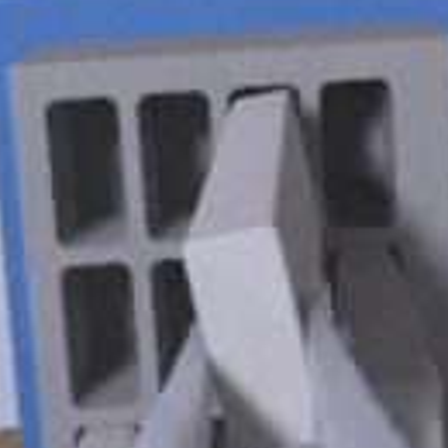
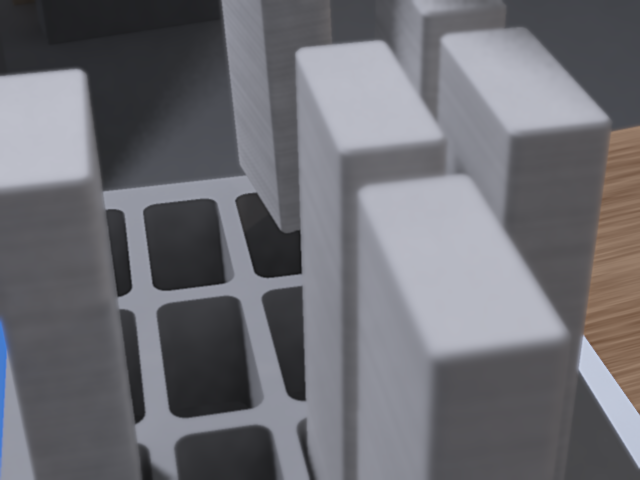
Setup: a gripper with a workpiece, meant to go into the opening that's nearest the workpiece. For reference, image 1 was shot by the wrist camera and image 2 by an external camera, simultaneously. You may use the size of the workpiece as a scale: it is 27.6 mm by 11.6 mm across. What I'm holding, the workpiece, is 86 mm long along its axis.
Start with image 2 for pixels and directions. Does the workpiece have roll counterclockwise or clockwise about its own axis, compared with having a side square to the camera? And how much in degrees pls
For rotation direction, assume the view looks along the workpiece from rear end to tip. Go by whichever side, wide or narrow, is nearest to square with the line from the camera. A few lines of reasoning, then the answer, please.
Across its tip, its midline runs from (261, 197) to (314, 184)
Square to the camera, that would run from (260, 193) to (316, 188)
So it's rolled about 16° counterclockwise
So: counterclockwise, 16°
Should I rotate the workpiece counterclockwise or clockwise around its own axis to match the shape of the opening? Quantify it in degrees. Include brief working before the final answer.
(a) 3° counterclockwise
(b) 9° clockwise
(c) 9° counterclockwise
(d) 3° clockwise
Across its tip, its midline runs from (261, 197) to (314, 184)
Matched to the opening, that would run from (260, 195) to (316, 186)
So it's rolled about 9° counterclockwise
So: b
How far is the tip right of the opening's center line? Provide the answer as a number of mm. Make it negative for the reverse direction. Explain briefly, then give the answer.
Tip at (288, 190), opening at (282, 230)
Gap along the axis ≈ 7.8 mm
Pushed straight in, it lands at (289, 225)
Its miss has a component of 7.6 px right
Scale that way ≈ 5.2 px/mm
Offset = 7.6 / 5.2 = 1.5 mm
So: +1.5
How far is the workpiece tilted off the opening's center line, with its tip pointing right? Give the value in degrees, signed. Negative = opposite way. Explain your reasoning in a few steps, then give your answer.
Tip at (288, 190)
30 mm back along its center line: (276, 45)
If it were straight, that would be at (283, 42)
The difference has a component of 6.7 px left
At about 5.72 px/mm, that's 6.7 / 5.72 = 1.2 mm
Its rear end leans asin(1.2 / 30) = 2° that way, so its tip points right
So: +2
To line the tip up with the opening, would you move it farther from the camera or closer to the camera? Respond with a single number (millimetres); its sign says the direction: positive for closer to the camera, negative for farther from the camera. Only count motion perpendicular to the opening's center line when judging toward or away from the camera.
+1.6
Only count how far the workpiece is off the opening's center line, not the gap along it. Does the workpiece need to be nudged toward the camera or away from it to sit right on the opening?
Toward it
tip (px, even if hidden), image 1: (276, 162)
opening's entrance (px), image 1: (268, 160)
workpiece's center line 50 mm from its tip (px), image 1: (266, 246)
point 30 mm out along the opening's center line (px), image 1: (268, 199)
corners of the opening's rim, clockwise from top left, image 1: (226, 88), (300, 83), (309, 232), (237, 237)
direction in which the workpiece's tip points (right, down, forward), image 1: [0.02, -0.13, 0.99]
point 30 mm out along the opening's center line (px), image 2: (276, 87)
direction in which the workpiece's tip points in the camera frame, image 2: [0.05, 0.82, 0.57]
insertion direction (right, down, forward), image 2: [0.02, 0.84, 0.54]
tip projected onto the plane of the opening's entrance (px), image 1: (276, 153)
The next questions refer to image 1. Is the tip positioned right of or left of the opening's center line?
right
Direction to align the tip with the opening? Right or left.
left
